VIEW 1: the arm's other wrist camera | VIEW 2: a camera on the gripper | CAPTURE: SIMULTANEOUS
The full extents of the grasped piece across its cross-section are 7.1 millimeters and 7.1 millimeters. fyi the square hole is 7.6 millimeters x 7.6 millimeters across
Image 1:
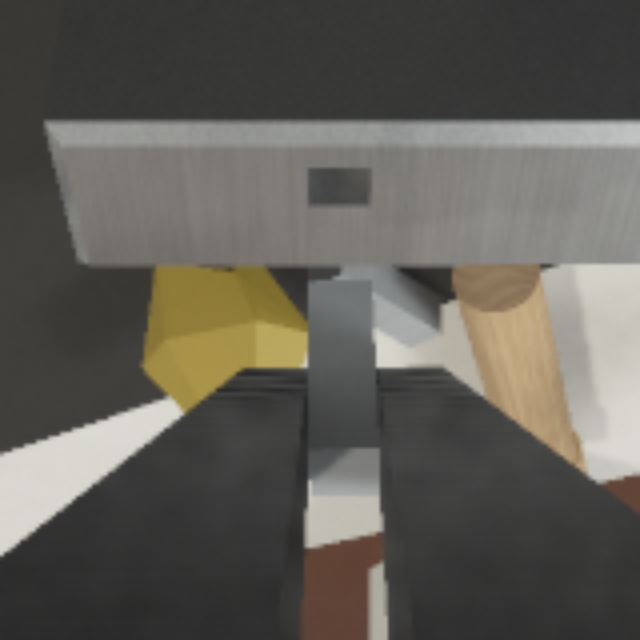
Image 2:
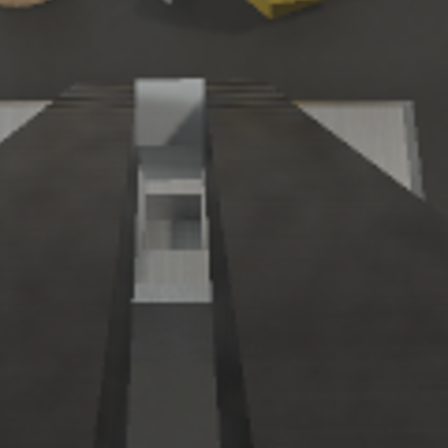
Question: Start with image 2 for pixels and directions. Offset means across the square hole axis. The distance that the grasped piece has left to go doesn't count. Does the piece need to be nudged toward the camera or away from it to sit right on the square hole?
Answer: Toward it
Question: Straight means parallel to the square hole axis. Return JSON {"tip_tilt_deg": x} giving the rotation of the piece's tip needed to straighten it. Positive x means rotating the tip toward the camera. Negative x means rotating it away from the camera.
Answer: {"tip_tilt_deg": 16}
